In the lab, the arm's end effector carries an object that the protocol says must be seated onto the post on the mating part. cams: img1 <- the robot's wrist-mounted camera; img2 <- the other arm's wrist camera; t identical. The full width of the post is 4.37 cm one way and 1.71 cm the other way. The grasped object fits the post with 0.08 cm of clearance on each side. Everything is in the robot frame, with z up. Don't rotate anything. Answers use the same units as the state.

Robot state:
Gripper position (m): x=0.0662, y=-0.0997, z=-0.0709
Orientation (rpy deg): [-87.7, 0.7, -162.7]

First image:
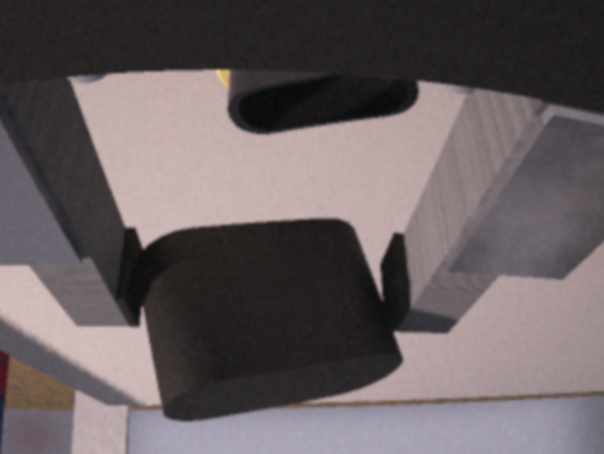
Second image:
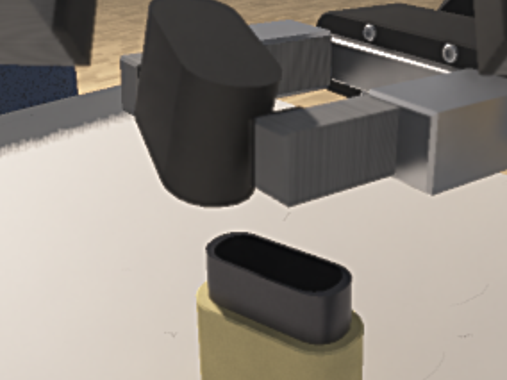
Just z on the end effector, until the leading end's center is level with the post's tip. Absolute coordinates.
x=0.0662, y=-0.0997, z=-0.1023
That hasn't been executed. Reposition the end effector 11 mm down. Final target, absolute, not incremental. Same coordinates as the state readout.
x=0.0662, y=-0.0997, z=-0.0819
